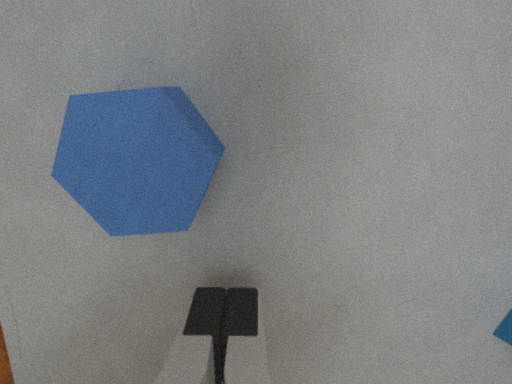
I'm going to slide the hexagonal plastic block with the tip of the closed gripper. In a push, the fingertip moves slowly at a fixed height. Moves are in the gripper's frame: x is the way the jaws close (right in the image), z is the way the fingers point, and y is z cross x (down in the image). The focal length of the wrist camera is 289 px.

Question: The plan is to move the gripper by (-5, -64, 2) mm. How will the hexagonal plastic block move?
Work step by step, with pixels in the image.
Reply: The push goes from (227, 313) to (204, 125).
In the image, it goes mostly up.
The center of mass is at (146, 160). Projected to the push's height, it's at (139, 164).
The push's line passes right of the center of mass.
Pushing up, right of the center of mass, turns it counterclockwise.
Answer: It slides, and turns counterclockwise by about 60° (seen from above).
